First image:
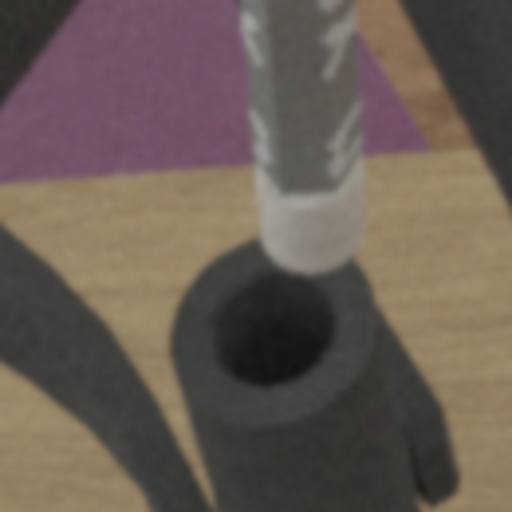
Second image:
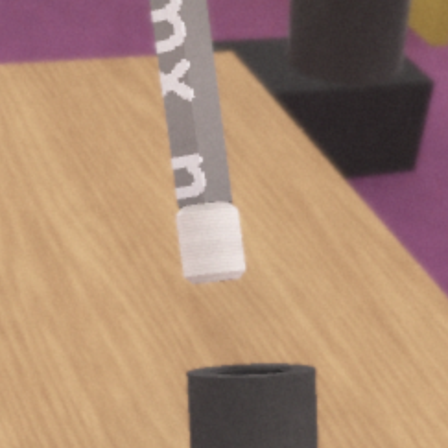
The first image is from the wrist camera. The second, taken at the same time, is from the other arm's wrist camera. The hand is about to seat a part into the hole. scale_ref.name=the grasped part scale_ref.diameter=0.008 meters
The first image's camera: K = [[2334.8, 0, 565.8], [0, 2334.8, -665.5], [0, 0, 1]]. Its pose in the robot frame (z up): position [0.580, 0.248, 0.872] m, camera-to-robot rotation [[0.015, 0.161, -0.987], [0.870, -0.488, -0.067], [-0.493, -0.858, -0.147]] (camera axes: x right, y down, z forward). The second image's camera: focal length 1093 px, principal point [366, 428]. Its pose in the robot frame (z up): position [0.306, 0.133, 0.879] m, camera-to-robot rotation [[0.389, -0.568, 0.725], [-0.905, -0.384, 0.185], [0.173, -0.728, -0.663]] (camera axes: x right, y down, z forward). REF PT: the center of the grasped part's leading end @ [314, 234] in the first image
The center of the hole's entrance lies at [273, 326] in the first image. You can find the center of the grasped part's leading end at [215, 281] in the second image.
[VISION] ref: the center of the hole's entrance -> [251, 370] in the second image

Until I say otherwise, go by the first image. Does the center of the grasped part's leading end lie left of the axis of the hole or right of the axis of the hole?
right
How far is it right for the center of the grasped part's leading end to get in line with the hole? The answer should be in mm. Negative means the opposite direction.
-5
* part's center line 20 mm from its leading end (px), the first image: [302, 65]
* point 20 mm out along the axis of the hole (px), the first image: [234, 174]
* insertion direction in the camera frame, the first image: [0.08, 0.81, 0.57]
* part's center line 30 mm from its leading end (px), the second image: [184, 44]
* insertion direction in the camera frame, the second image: [0.02, 0.99, 0.16]
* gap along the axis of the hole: 11 mm
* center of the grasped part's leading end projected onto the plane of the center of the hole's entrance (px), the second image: [219, 369]
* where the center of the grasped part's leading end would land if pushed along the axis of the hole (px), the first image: [334, 319]
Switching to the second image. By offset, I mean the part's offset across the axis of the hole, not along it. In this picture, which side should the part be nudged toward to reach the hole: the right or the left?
It should be nudged toward the right.
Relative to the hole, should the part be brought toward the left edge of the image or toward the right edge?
It should be brought toward the right edge.
